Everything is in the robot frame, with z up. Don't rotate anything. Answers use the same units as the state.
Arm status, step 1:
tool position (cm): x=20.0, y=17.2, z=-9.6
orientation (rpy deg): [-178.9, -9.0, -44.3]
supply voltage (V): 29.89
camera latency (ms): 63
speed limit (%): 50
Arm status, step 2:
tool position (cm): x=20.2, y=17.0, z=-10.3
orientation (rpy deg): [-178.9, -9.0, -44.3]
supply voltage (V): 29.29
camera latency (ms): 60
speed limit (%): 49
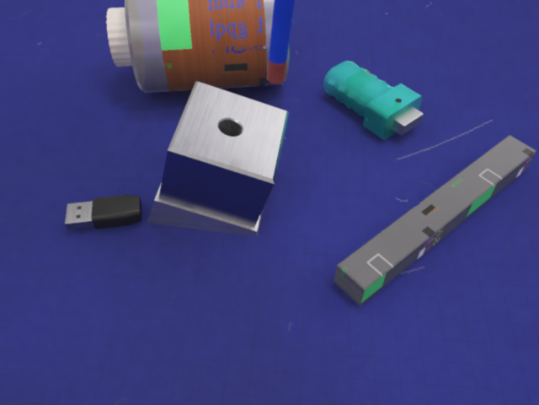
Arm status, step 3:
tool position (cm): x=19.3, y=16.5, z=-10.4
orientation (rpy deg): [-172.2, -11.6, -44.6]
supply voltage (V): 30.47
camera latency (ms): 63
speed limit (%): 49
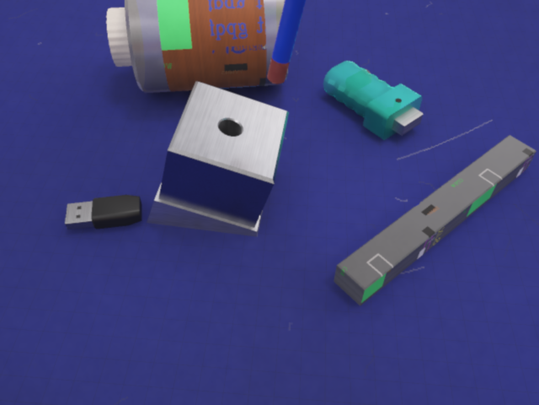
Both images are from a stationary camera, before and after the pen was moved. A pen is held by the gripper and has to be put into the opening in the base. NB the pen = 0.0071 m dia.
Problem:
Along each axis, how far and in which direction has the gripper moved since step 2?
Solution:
x=-0.9, y=-0.5, z=-0.1

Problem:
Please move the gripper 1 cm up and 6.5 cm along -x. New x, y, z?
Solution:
x=12.8, y=16.5, z=-9.4
